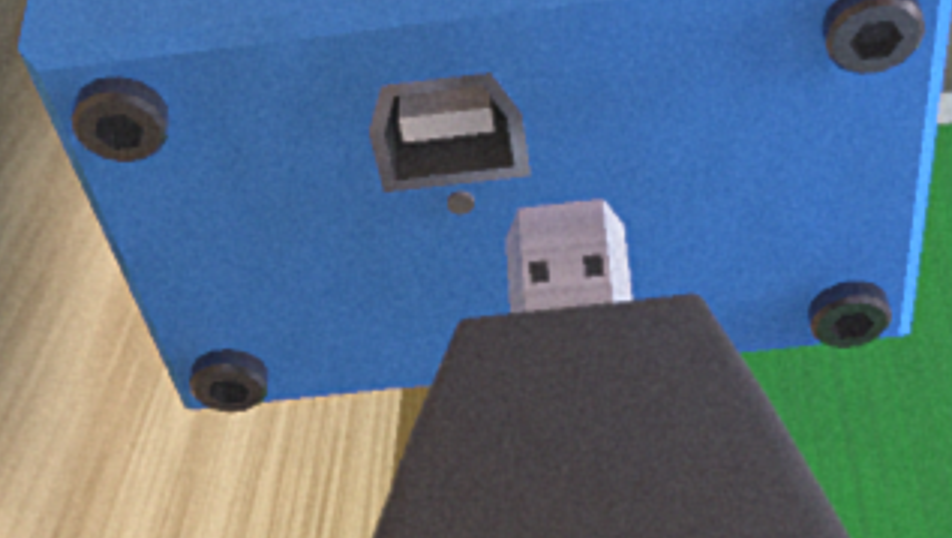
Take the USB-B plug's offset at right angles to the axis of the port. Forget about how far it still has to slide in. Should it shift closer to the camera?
Yes
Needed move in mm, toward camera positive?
2.7 mm
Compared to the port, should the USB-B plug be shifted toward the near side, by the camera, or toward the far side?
Toward the near side, 2.7 mm.
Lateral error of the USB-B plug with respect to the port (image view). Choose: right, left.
Right
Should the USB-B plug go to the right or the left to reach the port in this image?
The left
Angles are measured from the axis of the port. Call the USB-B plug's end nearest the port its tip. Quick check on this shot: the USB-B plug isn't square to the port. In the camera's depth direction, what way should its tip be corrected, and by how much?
Away from the camera, 3°
